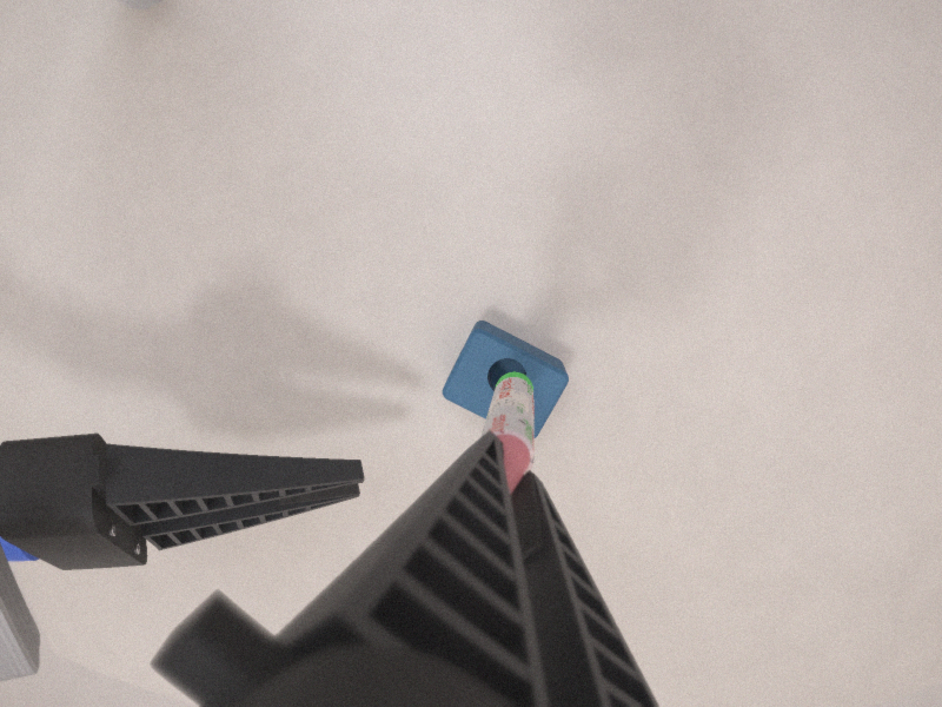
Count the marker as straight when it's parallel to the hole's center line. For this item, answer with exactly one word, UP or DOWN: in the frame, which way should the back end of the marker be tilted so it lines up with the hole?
DOWN
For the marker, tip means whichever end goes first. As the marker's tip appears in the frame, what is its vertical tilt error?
Tip tilted down
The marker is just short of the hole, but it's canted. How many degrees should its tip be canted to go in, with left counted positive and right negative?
+2°
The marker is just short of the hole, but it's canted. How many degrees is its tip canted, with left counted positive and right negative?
-2°
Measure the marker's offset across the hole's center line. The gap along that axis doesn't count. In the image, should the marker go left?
Yes
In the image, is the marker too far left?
No
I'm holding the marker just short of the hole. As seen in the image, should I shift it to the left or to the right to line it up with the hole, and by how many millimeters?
To the left, 3.4 mm
